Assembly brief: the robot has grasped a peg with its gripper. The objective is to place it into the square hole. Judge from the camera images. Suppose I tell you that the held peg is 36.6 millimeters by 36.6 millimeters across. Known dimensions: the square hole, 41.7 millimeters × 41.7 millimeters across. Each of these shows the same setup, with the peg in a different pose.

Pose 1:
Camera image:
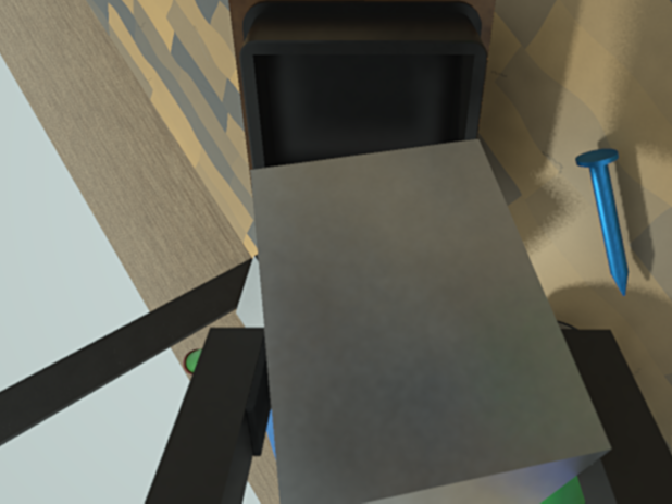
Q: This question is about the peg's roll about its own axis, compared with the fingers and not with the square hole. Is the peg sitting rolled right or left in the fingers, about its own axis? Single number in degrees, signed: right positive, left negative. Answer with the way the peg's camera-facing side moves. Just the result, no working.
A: +2
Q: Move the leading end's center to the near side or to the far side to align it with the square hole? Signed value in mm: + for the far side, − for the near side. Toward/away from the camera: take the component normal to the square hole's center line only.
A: -3.1
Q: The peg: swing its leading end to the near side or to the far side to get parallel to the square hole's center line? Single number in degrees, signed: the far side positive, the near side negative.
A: +18
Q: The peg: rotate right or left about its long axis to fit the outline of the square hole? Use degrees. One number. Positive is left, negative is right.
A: -1
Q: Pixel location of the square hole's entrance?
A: (363, 150)
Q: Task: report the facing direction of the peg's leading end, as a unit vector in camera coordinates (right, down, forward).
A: [-0.19, -0.76, 0.62]
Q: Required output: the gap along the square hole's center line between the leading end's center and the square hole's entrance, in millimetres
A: 19.8 mm

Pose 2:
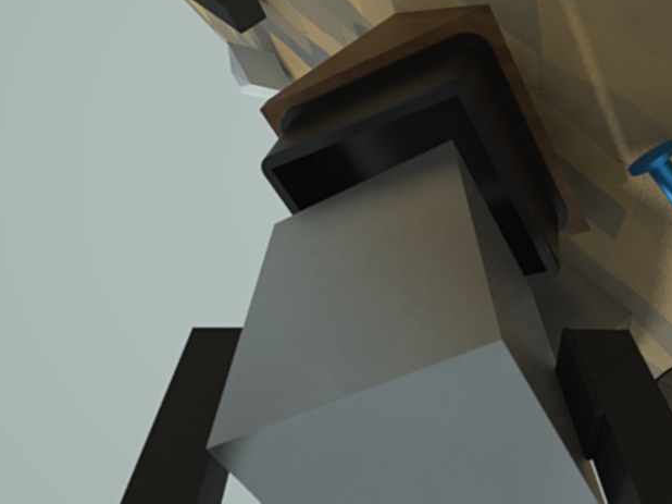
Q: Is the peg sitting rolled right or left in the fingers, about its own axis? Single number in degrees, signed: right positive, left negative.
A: -28
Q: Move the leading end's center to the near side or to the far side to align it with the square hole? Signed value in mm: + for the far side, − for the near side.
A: -2.9
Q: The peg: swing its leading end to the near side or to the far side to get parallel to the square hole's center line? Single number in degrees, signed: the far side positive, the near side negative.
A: -8
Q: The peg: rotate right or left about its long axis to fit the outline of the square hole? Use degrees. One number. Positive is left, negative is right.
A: 0
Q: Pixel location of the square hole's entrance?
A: (407, 219)
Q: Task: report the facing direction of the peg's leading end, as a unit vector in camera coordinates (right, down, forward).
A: [0.03, -0.47, 0.88]
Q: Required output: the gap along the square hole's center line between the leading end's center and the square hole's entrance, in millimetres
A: 7.5 mm
